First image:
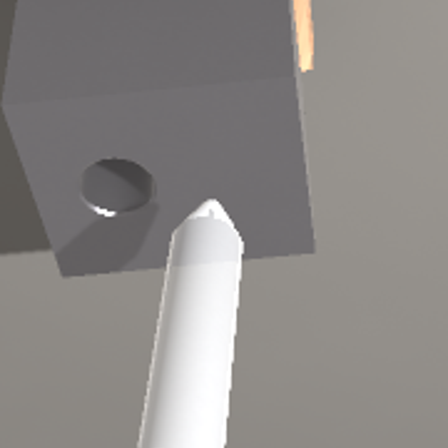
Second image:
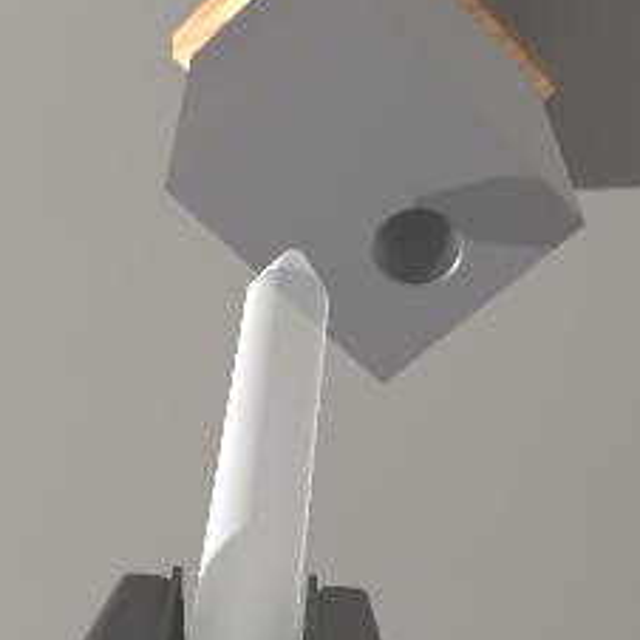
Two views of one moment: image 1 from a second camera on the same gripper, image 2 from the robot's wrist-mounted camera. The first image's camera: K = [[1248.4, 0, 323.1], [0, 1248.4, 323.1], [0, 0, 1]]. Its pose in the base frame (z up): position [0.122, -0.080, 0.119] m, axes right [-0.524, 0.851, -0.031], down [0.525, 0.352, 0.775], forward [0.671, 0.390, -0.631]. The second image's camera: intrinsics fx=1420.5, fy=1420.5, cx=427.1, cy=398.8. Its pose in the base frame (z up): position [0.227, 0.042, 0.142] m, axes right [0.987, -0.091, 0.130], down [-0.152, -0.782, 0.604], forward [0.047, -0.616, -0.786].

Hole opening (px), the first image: (116, 188)
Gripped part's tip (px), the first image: (211, 206)
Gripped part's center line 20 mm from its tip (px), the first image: (197, 316)
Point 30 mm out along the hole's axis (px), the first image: (106, 369)
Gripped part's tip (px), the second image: (293, 256)
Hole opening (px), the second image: (417, 248)
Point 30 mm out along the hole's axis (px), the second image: (436, 389)
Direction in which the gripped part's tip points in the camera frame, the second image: [0.01, -0.67, 0.74]
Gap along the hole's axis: 11.9 mm
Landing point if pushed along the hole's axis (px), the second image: (294, 207)
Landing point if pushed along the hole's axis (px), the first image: (210, 140)
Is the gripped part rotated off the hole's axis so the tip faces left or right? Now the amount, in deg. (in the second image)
5° right
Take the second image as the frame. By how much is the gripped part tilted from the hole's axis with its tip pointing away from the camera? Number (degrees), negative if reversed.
-8
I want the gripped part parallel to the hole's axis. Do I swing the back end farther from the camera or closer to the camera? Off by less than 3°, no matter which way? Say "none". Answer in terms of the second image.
Closer
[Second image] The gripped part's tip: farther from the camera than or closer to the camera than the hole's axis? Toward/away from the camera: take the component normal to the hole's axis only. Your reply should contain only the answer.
Closer
